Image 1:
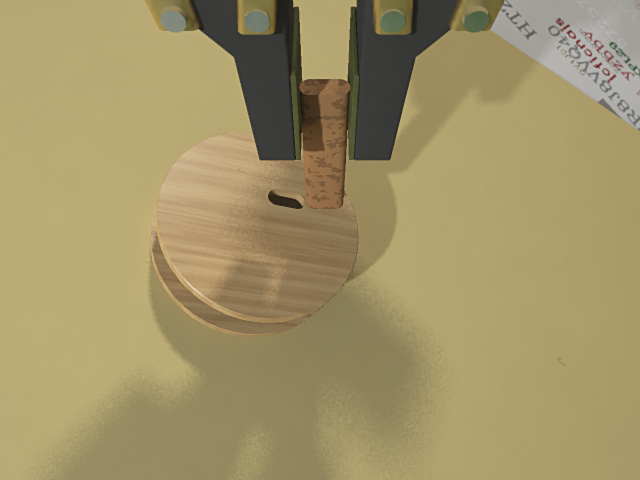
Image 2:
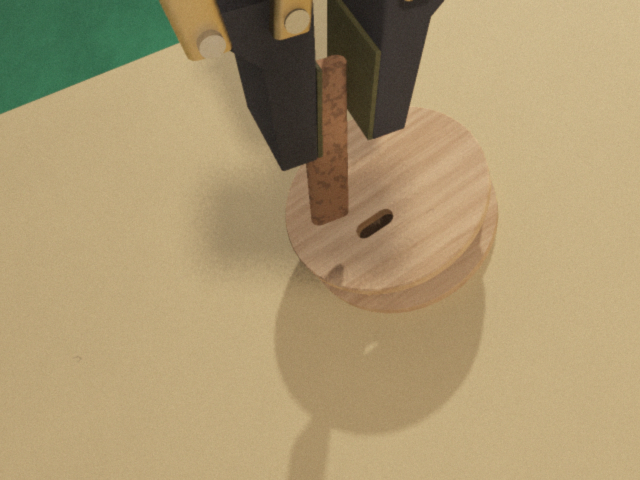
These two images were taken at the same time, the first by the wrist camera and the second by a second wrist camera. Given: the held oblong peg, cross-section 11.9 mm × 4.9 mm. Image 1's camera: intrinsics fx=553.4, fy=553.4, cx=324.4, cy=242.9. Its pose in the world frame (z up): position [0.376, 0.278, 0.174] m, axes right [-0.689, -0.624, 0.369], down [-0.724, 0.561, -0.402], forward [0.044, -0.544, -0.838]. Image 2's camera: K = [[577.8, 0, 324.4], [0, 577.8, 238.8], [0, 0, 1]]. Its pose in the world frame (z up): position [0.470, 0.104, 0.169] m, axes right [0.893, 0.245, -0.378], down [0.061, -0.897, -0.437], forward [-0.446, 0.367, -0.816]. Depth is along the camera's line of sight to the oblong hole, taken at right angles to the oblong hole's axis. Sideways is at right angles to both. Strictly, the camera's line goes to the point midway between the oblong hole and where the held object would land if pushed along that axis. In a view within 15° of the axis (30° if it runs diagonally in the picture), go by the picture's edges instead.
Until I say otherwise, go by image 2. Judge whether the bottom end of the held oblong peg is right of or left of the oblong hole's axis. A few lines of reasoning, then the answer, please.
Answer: Bottom at (330, 215), oblong hole at (374, 223)
Gap along the axis ≈ 10.3 mm
Pushed straight in, it lands at (342, 230)
Its miss has a component of 30.3 px left
Scale that way ≈ 3.21 px/mm
Offset = 30.3 / 3.21 = 9.4 mm
=> Left
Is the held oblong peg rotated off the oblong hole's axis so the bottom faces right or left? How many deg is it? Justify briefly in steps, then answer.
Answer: Bottom at (330, 215)
50 mm back along its center line: (322, 77)
If it were straight, that would be at (249, 112)
The difference has a component of 80.2 px right
At about 4.36 px/mm, that's 80.2 / 4.36 = 18.4 mm
Its back end leans asin(18.4 / 50) = 22° that way, so its bottom points left
=> Left, 22°
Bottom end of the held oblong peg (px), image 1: (324, 202)
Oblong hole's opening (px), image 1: (286, 199)
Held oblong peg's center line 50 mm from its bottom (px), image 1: (324, 96)
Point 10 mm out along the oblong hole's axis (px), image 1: (296, 184)
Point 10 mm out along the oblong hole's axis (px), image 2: (364, 208)
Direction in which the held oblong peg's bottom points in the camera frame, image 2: [0.04, 0.60, 0.80]
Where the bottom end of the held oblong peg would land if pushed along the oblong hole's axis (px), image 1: (313, 216)
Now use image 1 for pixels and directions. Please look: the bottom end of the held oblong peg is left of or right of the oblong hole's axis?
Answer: Right
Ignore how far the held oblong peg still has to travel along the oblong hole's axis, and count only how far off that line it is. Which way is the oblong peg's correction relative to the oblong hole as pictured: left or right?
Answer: Left
